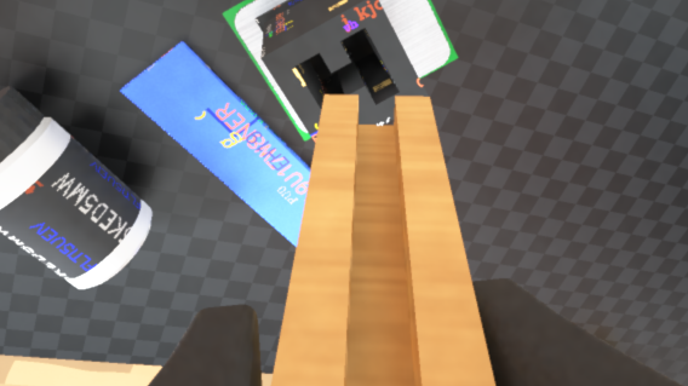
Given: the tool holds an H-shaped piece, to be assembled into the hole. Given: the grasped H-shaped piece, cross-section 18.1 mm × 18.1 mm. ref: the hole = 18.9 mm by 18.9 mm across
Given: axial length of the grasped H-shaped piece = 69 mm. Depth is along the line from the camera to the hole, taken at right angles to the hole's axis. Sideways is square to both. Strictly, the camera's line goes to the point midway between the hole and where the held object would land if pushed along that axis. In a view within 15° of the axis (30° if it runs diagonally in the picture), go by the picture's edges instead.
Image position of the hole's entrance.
(348, 79)
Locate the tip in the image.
(375, 137)
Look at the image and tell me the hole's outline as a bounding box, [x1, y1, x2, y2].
[298, 28, 396, 127]
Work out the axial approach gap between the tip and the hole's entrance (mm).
31 mm
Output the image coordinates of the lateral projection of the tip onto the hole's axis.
(371, 139)
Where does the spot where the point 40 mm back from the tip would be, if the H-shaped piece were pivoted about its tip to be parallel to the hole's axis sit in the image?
(447, 314)
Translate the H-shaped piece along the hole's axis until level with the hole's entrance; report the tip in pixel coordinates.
(351, 78)
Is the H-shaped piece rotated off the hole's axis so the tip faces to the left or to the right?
Right
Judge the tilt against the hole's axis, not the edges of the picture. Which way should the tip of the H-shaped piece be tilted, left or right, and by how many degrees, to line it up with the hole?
Left, 12 degrees
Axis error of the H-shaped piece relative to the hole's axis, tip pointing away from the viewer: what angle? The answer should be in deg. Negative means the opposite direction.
-2
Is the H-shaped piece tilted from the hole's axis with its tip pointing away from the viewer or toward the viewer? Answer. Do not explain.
Toward
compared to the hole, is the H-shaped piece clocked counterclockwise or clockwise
clockwise
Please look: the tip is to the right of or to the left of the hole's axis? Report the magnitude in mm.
Right, 1 mm
